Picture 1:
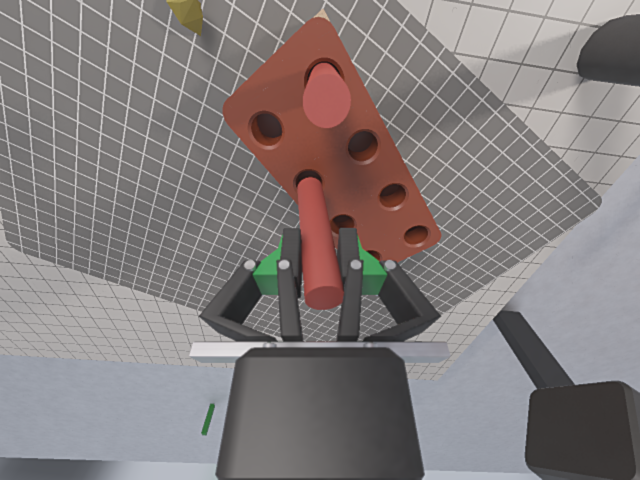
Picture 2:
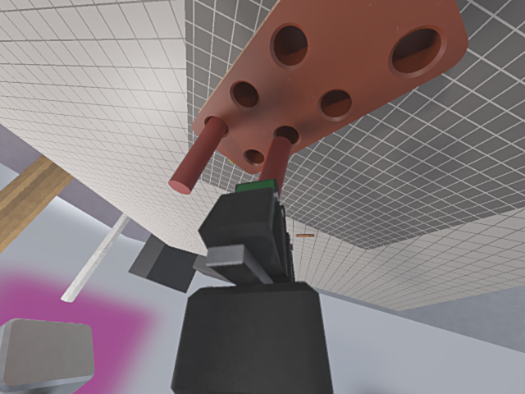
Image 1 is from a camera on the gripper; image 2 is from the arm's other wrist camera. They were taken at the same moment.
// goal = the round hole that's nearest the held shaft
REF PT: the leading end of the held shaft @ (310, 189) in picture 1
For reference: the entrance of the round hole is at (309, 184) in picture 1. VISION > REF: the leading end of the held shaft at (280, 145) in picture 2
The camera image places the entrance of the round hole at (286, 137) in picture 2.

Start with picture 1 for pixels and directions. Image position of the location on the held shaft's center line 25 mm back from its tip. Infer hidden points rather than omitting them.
(312, 209)
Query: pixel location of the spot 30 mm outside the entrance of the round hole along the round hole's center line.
(307, 203)
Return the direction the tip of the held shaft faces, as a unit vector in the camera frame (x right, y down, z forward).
[-0.10, -0.66, 0.74]
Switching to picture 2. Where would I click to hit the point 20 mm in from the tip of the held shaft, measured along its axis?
(276, 161)
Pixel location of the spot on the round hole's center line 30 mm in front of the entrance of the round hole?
(278, 162)
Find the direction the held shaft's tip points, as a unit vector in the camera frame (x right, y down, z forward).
[0.23, -0.76, 0.61]
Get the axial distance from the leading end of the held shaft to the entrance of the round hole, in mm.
12
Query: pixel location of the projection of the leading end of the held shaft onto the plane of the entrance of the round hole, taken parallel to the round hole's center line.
(284, 136)
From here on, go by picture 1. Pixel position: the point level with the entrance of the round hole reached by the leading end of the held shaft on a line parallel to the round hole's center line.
(310, 181)
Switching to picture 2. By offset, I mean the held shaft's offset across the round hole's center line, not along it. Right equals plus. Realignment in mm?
2 mm
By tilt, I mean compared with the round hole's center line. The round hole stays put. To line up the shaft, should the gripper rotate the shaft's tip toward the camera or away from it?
Rotate the tip 7° toward the camera.
